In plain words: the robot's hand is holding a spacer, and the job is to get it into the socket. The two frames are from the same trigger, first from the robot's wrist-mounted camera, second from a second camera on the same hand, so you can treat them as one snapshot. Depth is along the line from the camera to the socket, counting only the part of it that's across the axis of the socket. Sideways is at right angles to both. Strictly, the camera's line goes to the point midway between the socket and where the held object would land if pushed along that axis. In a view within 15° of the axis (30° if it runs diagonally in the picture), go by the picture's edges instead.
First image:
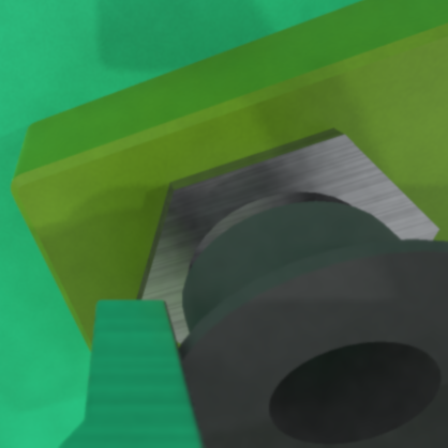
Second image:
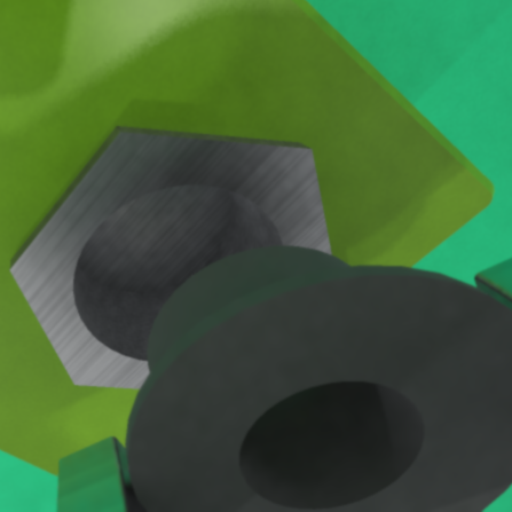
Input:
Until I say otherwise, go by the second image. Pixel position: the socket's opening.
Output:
[177, 282]
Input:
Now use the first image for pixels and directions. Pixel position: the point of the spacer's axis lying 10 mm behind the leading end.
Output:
[317, 339]
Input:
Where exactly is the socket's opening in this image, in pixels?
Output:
[280, 274]
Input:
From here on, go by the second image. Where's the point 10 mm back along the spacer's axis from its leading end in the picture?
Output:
[291, 393]
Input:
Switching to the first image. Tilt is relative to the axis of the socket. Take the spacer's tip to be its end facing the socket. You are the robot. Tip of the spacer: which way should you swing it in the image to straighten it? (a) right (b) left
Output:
b
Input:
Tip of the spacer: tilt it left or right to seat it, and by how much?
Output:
Left by 2.4°
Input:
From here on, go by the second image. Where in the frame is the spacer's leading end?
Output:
[260, 346]
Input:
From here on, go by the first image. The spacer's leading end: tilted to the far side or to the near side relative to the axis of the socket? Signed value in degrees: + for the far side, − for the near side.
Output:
-2.8
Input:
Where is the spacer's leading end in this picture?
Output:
[288, 290]
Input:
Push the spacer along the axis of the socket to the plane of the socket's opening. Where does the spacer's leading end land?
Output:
[256, 243]
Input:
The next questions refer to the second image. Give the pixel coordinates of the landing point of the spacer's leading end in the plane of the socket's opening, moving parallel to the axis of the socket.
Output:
[226, 295]
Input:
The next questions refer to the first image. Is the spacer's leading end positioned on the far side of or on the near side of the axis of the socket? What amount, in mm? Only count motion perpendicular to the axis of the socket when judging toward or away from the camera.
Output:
near side, 9.6 mm
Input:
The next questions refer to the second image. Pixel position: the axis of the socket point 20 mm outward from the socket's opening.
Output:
[217, 360]
